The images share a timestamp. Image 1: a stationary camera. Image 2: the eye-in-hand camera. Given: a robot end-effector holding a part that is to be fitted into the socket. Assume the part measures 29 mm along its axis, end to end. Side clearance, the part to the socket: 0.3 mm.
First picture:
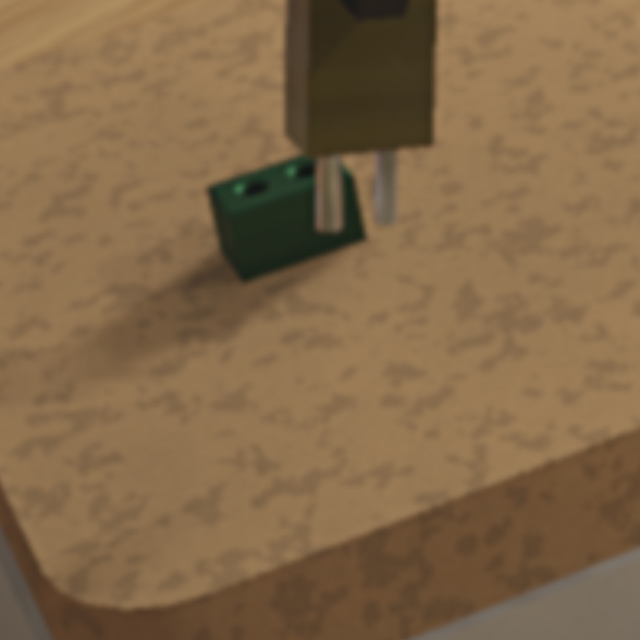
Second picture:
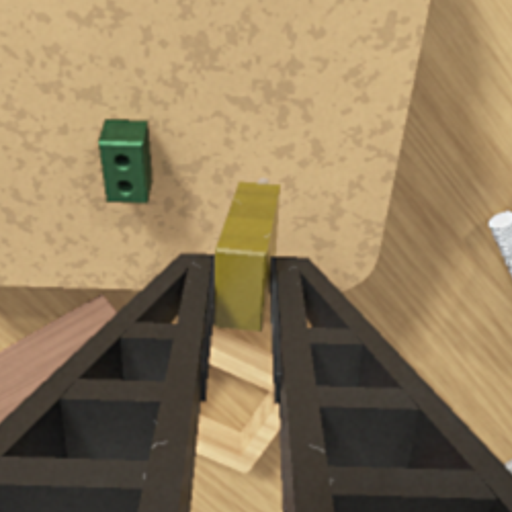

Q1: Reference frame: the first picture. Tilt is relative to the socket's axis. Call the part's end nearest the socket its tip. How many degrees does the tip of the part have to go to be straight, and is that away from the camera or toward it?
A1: 9.4°, away from the camera
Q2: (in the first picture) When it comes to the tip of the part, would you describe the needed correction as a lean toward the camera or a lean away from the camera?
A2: Away
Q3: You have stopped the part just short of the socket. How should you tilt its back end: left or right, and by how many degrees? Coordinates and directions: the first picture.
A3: Left, 11.9°
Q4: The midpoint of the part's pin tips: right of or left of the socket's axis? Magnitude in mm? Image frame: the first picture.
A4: 6 mm right
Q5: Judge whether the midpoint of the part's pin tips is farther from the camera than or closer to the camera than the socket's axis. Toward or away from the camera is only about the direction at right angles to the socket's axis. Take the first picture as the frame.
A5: closer
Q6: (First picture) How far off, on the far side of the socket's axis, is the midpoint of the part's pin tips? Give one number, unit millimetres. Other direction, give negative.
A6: -22
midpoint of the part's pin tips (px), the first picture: [357, 224]
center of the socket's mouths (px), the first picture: [279, 178]
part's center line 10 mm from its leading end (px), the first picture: [359, 110]
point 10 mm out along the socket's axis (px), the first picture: [258, 82]
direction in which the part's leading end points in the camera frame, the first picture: [-0.04, 0.97, 0.25]
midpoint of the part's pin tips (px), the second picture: [262, 198]
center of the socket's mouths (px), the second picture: [123, 175]
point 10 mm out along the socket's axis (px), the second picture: [113, 212]
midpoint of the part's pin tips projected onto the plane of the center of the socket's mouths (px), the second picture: [262, 177]
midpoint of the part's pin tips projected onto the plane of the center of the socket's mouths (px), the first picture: [369, 284]
